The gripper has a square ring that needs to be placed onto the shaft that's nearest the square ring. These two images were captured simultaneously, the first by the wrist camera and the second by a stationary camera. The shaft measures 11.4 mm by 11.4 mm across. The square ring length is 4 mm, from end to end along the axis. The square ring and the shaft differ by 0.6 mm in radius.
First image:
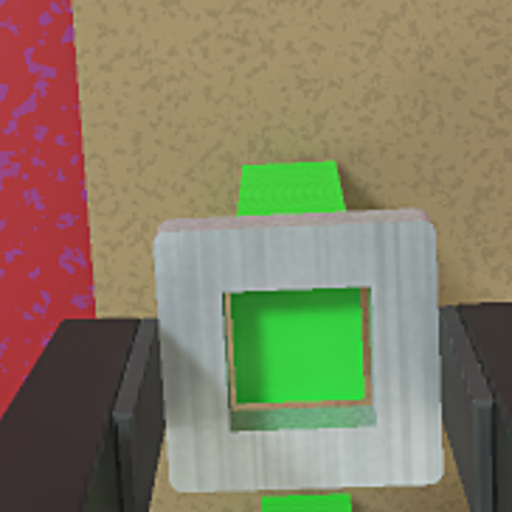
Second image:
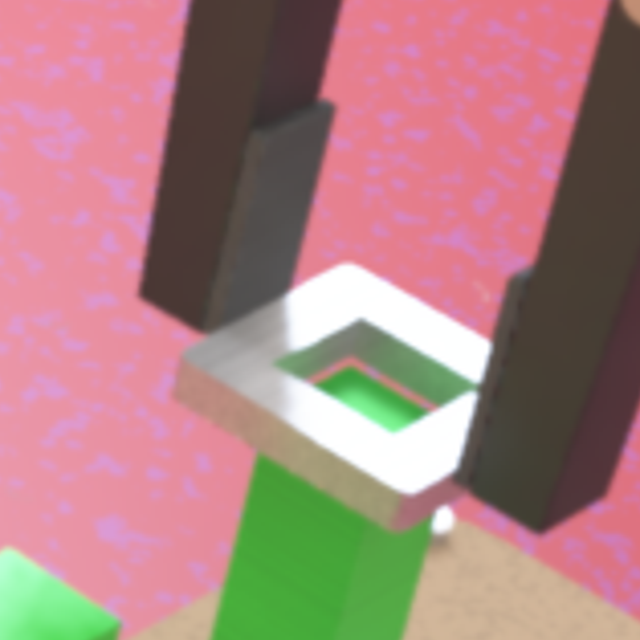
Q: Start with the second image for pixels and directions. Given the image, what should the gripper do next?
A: It's lined up and straight, so slide it straight on.
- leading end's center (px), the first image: [298, 341]
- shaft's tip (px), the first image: [297, 341]
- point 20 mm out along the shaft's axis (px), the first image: [302, 441]
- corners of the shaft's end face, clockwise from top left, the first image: [229, 282], [359, 276], [364, 399], [236, 403]
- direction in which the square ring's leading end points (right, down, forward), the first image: [0.04, -0.17, 0.98]
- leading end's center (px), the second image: [366, 417]
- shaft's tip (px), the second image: [364, 418]
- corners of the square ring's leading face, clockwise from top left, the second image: [164, 397], [337, 305], [567, 438], [396, 538]
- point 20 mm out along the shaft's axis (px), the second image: [418, 213]
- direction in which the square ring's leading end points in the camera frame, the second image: [-0.10, 0.83, 0.54]
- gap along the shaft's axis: 0.1 mm
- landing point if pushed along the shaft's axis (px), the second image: [365, 419]
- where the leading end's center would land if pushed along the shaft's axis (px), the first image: [298, 340]
